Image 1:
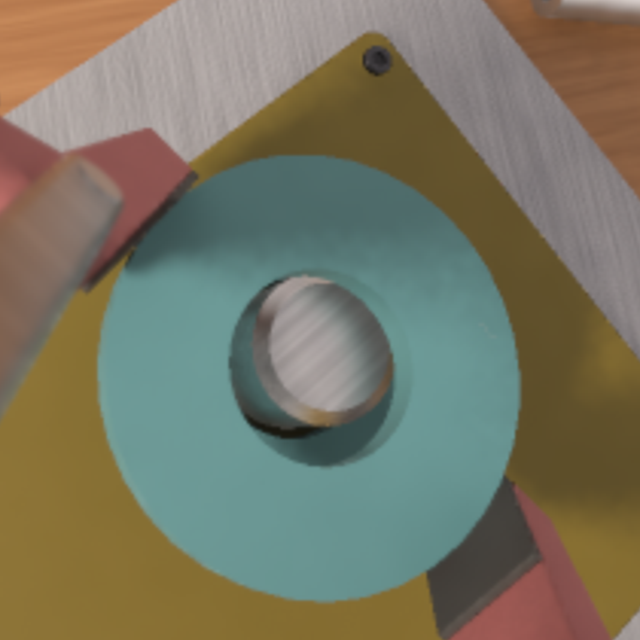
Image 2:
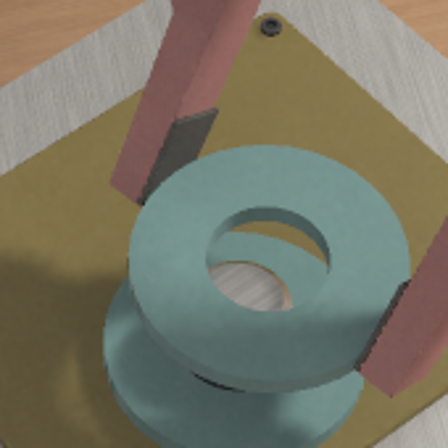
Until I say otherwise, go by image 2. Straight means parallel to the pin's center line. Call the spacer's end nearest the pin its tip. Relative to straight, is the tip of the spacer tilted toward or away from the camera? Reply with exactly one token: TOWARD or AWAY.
AWAY
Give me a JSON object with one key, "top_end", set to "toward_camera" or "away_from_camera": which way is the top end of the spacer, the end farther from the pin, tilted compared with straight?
{"top_end": "toward_camera"}
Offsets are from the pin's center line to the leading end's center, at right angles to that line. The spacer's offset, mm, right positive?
4.8 mm
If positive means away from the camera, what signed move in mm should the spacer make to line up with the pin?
-4.4 mm
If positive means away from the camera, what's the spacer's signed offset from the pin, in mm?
+4.4 mm
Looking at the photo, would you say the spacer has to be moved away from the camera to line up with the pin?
No
